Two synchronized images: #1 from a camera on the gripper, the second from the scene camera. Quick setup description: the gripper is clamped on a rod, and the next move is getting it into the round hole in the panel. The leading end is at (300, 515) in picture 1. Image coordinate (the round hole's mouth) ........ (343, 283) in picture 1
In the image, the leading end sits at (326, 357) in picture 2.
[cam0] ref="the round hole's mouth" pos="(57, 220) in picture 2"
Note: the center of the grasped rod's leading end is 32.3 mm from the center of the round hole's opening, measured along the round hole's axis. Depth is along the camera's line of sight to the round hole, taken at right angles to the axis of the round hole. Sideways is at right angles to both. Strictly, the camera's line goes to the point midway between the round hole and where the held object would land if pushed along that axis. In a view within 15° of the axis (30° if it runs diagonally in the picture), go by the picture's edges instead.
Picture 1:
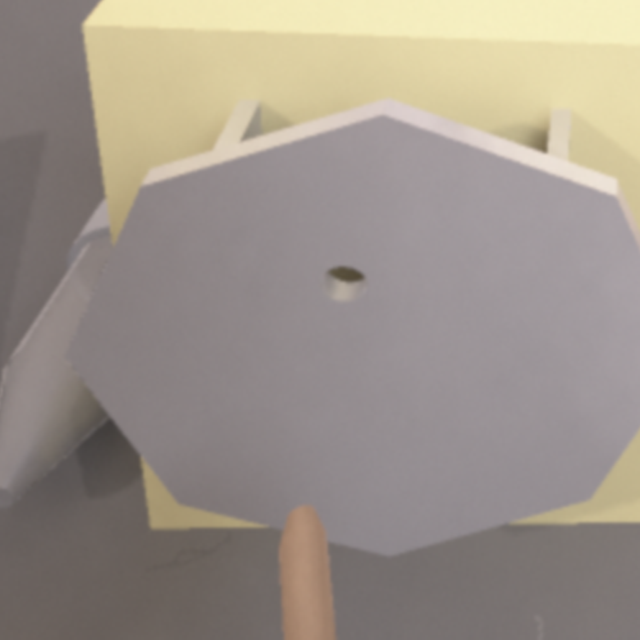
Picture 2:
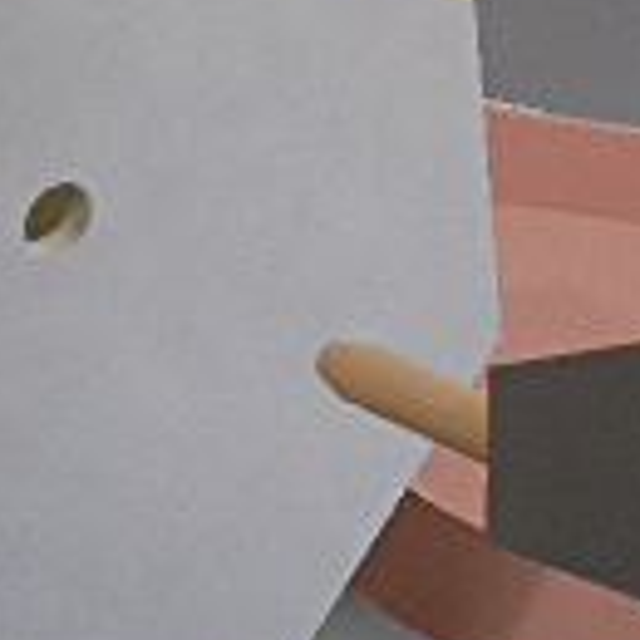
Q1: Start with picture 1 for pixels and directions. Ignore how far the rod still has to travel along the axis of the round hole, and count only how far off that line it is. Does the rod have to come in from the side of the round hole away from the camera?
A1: No
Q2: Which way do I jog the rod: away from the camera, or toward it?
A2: away
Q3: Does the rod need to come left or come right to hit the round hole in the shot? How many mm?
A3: Left, 3.1 mm
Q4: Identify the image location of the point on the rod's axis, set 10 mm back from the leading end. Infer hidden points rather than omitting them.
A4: (308, 610)
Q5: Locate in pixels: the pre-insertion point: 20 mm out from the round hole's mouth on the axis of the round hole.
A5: (300, 422)
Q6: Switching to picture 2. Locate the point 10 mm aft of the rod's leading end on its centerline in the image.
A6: (436, 407)
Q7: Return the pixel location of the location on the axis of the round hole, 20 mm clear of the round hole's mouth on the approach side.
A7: (190, 321)
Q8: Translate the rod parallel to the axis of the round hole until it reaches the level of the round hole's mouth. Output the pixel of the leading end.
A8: (102, 190)
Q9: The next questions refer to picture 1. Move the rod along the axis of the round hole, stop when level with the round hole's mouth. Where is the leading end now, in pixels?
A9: (370, 271)
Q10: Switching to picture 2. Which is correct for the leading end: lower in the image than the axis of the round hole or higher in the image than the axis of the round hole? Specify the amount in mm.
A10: higher, 4.1 mm
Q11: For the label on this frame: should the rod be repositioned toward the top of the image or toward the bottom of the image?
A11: Bottom
